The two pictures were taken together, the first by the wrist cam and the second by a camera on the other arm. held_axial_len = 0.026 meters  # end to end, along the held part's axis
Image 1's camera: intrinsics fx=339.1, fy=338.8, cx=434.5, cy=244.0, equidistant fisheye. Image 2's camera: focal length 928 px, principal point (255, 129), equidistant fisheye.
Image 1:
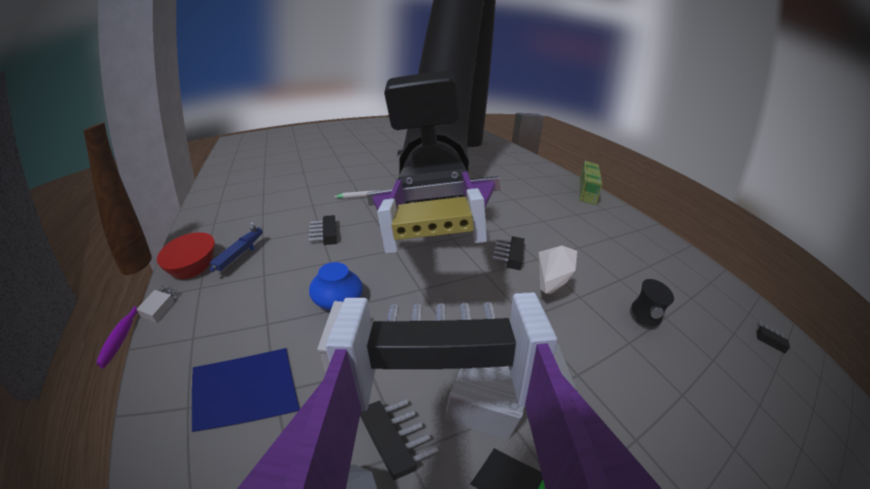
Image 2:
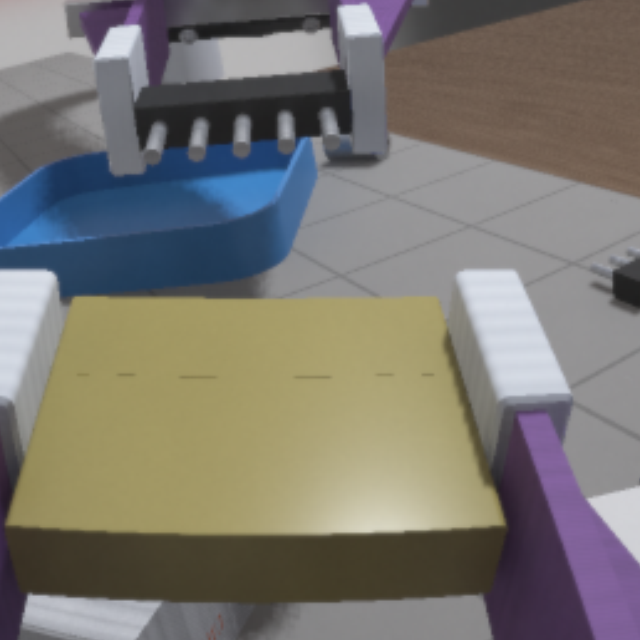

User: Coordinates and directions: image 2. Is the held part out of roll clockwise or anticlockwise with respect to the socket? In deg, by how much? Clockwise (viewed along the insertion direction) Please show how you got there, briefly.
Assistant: Across its leading end, its midline runs from (143, 157) to (340, 141)
Matched to the socket, that would run from (143, 149) to (340, 150)
So it's rolled about 5° clockwise
Answer: Clockwise, 5°
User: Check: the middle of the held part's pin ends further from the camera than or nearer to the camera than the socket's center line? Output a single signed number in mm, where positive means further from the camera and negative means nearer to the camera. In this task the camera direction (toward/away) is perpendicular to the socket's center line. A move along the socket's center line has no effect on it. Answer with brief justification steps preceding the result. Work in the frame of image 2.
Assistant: Image 2: leading end at (241, 149), socket at (255, 329)
Image 1: leading end at (441, 307), socket at (432, 227)
Let g be the gap along the axis, d the offset away from image 2's camera, and s the offset to the right in image 2
s ≈ -2.4 mm
In image 2 it looks 31.5 mm out along the axis: 0.57 g - 0.82 d - 0.02 s = 31.5
In image 1 it looks 26.9 mm out along the axis: 0.34 g + 0.93 d + 0.15 s = 26.9
Solving: g = 63.8 mm, d = 6.0 mm
Answer: +6.0
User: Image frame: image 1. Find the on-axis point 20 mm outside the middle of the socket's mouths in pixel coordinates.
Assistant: (432, 243)
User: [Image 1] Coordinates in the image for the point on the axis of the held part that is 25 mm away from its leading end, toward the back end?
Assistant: (441, 356)
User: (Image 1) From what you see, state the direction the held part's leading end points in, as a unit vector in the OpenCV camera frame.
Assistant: [0.01, -0.39, 0.92]
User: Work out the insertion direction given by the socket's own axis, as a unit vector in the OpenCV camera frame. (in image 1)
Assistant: [0.00, -0.39, 0.92]
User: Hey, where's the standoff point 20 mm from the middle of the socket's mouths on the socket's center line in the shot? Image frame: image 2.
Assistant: (255, 242)
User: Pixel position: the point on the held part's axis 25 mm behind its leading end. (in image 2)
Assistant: (244, 99)
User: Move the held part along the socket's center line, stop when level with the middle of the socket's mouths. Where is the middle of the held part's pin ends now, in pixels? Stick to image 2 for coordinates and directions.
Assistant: (234, 372)
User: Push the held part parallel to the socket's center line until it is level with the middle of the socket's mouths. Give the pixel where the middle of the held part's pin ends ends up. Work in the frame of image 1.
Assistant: (438, 238)
